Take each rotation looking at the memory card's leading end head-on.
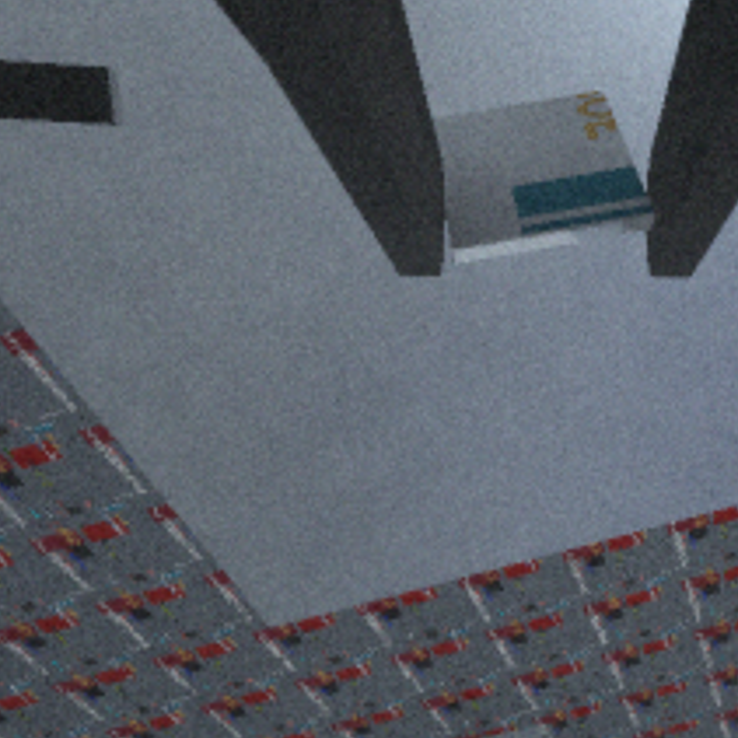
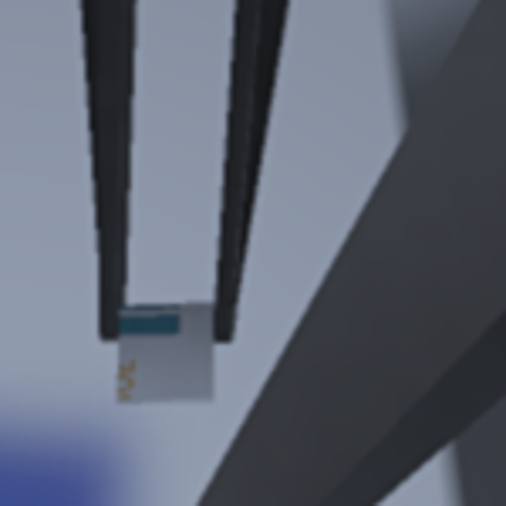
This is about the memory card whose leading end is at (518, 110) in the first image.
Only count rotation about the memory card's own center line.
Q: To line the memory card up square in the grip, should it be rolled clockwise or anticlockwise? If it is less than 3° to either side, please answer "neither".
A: Anticlockwise
